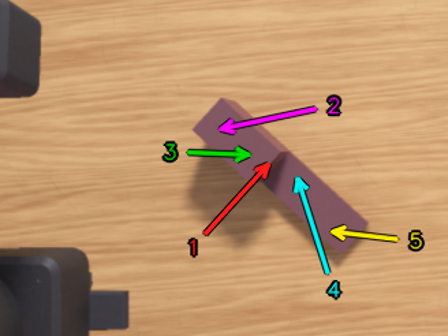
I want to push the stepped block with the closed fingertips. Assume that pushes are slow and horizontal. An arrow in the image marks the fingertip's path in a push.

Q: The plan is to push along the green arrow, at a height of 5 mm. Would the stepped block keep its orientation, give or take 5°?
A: No.
